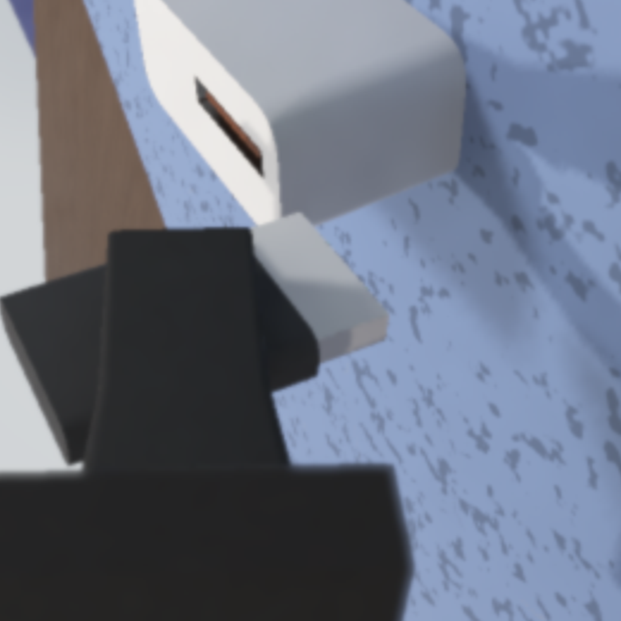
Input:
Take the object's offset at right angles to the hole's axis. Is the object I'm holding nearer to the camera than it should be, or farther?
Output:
It's nearer than it should be.
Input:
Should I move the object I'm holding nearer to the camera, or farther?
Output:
I should move it farther.
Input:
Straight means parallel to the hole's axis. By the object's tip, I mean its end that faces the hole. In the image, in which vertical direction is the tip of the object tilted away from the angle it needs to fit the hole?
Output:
Down
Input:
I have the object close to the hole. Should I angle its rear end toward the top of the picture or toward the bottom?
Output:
Bottom
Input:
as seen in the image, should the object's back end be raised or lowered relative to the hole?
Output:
it should be lowered.
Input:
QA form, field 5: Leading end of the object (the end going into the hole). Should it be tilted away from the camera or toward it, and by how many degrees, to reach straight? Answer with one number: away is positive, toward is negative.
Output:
-4°
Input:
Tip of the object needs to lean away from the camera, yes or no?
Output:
No
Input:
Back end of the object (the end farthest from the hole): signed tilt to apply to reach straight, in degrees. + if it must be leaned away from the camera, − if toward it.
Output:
4°
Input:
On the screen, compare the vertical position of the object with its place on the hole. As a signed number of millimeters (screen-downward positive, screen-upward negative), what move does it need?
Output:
-27.2 mm
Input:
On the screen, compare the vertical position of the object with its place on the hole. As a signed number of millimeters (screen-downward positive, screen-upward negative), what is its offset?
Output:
+27.2 mm
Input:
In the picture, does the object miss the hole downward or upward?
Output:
It misses downward in the picture.
